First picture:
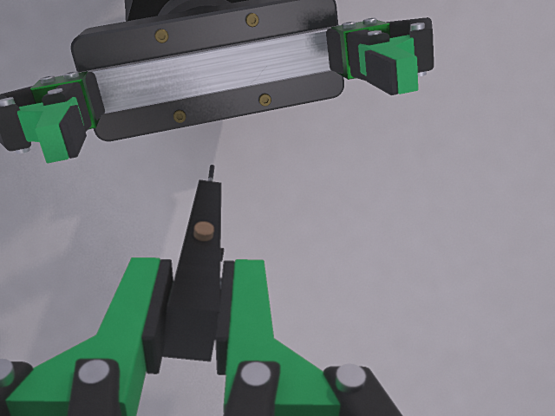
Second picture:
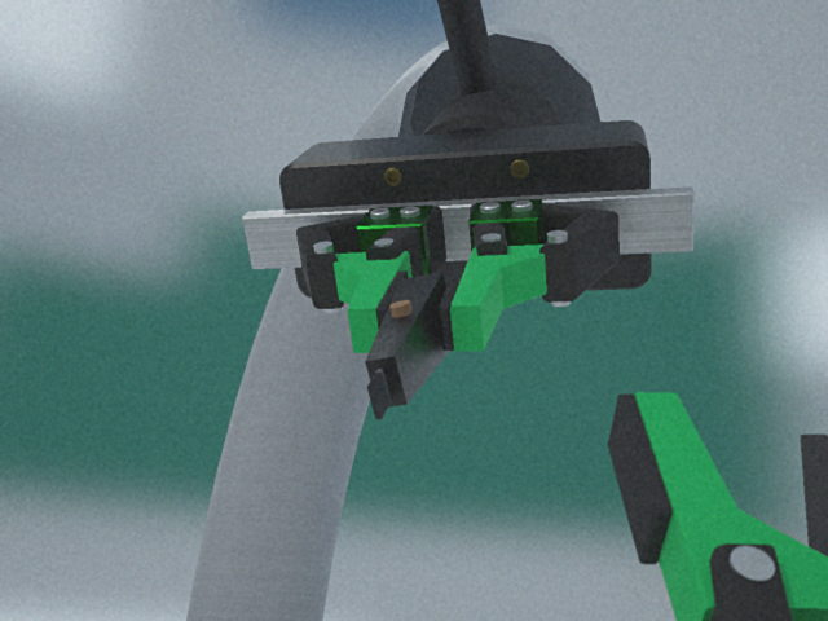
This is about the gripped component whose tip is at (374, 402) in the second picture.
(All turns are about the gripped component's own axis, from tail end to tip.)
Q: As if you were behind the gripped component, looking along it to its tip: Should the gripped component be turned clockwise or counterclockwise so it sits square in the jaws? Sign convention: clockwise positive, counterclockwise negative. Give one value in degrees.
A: -9

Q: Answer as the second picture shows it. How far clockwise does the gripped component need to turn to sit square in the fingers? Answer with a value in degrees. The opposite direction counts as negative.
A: 9
